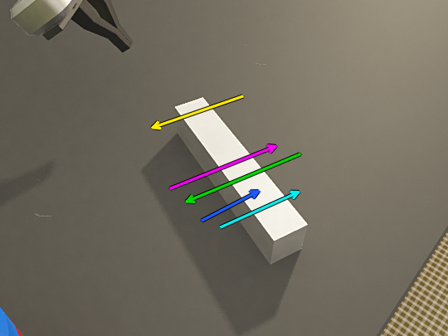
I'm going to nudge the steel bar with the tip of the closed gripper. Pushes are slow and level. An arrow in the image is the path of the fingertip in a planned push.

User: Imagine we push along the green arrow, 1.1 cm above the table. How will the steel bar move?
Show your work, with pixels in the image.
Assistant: The push goes from (299, 154) to (186, 201).
In the image, it goes mostly left.
The center of mass is at (232, 171).
The push's line passes below the center of mass.
Pushing left, below the center of mass, turns it clockwise.
Answer: It slides, and turns clockwise by about 35° (seen from above).
